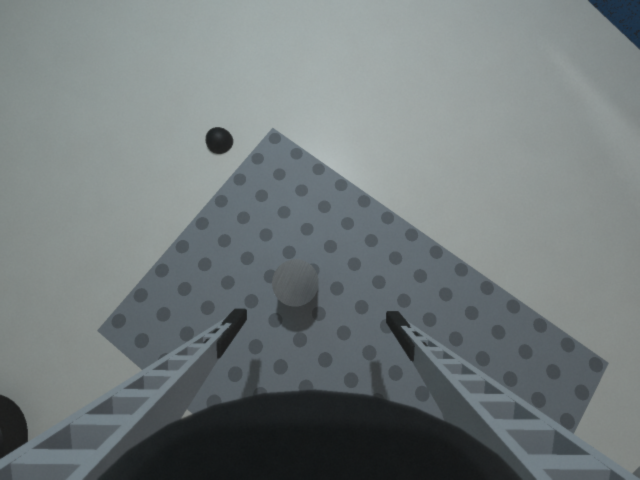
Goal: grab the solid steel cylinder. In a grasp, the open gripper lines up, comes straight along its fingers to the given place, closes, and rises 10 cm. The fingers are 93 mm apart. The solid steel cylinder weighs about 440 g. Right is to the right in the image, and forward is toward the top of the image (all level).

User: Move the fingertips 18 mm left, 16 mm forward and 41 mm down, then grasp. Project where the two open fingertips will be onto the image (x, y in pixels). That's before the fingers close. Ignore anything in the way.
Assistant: (241, 287) and (350, 289)

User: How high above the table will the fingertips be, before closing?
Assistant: 43 mm

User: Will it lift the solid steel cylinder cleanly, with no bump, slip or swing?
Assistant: Yes

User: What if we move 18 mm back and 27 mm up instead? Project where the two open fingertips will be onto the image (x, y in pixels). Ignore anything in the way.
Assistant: (230, 356) and (401, 359)

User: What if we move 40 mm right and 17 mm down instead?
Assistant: (308, 311) and (433, 313)
